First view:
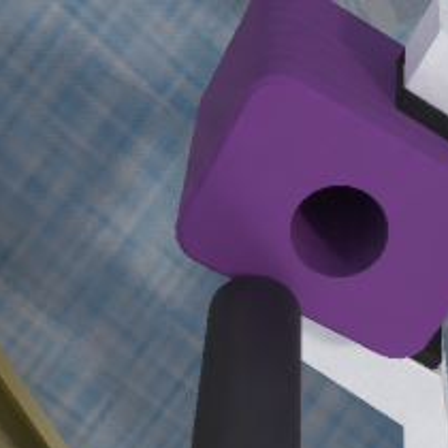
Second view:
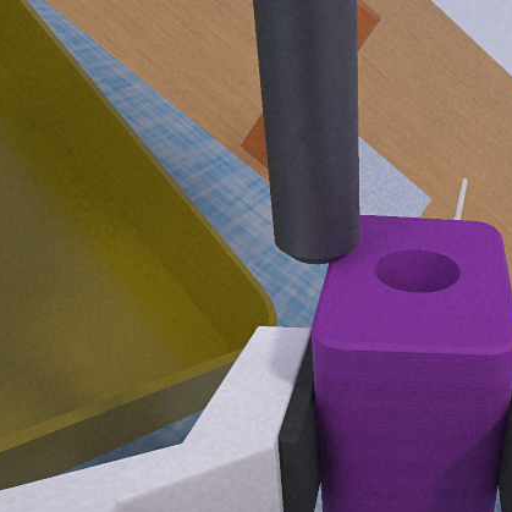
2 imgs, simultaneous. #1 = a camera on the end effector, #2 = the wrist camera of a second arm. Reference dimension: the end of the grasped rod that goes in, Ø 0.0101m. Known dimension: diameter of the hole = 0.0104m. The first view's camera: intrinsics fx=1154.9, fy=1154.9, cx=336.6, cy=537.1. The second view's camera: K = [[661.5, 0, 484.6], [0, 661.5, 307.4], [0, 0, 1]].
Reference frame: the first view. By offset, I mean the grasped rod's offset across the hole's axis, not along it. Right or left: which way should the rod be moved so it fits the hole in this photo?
right
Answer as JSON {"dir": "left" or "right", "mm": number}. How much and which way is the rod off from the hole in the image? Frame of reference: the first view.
{"dir": "left", "mm": 8.8}
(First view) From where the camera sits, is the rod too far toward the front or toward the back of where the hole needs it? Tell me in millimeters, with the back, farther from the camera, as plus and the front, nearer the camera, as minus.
+9.2 mm
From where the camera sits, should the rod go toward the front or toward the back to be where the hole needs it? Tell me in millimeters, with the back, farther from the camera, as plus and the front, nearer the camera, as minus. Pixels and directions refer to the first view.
-9.2 mm
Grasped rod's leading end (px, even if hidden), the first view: (255, 309)
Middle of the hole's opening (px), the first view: (339, 232)
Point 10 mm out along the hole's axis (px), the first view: (341, 278)
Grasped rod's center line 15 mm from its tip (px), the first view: (250, 384)
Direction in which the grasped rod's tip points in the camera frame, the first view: [-0.02, -0.65, 0.76]
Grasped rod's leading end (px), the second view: (318, 250)
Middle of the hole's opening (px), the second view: (417, 270)
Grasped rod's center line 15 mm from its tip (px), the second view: (312, 131)
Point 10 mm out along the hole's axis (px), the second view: (421, 193)
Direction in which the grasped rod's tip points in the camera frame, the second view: [-0.09, 0.84, 0.54]
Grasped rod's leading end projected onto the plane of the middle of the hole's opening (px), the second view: (318, 251)
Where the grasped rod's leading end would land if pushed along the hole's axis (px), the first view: (255, 308)
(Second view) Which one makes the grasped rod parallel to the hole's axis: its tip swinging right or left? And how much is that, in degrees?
0°
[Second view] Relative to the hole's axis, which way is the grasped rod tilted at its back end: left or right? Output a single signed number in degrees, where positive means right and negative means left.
0
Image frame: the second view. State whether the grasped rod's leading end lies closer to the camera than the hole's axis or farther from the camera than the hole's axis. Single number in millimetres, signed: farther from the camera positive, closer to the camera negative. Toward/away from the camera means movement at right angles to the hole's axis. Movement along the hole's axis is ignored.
4.4
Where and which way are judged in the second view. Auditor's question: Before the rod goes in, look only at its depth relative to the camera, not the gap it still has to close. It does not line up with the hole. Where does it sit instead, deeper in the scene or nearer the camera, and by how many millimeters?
Deeper in the scene, 4.4 mm
